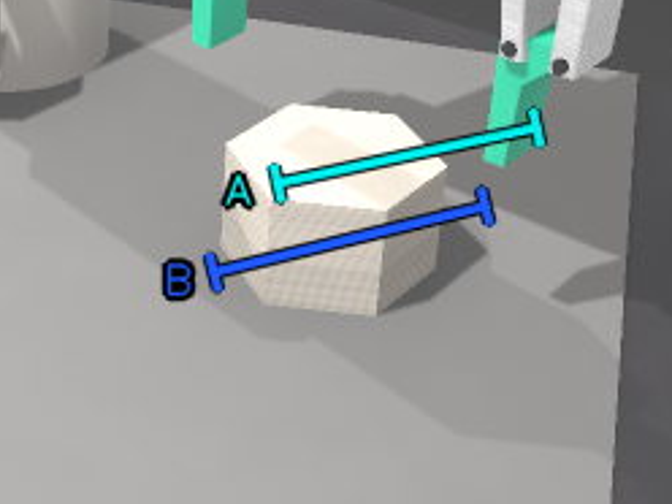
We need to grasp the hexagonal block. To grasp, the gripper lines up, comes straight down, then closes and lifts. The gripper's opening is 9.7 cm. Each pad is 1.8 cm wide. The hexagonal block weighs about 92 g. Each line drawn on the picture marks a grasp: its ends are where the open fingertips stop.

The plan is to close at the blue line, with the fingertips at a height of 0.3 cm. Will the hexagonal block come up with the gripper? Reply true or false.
true
